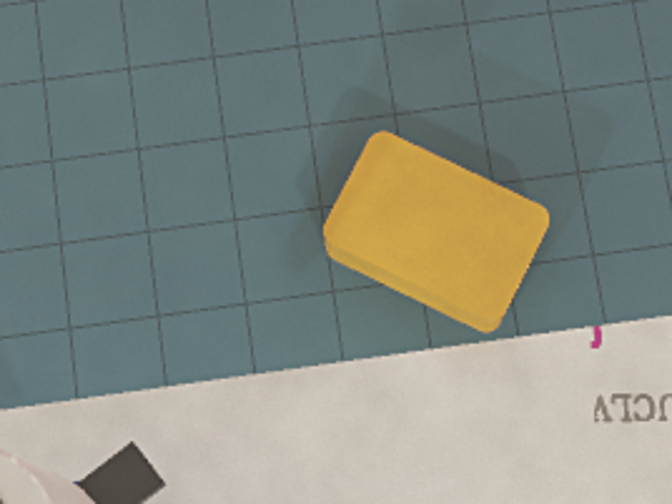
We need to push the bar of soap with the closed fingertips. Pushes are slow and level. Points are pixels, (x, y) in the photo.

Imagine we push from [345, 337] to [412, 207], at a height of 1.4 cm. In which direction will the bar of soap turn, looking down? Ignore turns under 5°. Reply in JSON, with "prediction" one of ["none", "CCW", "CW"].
{"prediction": "CW"}

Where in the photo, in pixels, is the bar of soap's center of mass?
[435, 232]

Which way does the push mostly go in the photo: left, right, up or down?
up
